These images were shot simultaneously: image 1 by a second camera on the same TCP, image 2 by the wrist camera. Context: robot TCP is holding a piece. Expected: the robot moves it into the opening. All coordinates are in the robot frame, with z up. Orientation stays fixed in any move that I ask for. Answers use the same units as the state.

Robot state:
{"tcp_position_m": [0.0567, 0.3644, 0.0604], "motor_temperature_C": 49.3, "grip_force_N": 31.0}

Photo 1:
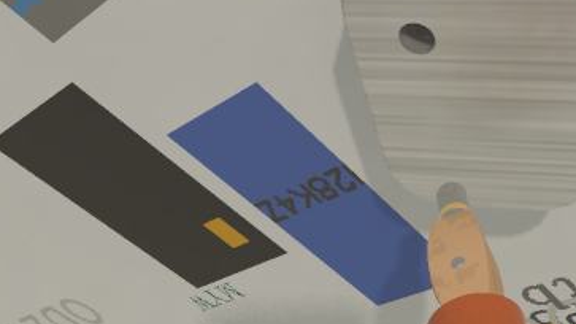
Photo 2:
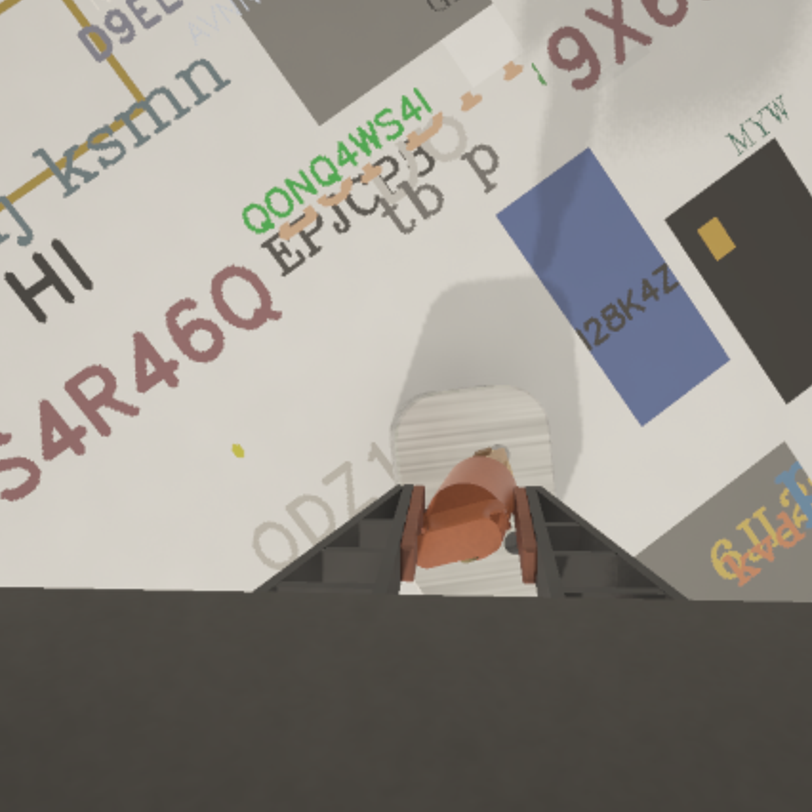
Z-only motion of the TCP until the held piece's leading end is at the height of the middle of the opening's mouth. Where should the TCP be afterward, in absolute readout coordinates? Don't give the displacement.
[0.0567, 0.3644, 0.0499]
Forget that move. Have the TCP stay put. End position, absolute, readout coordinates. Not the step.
[0.0567, 0.3644, 0.0604]
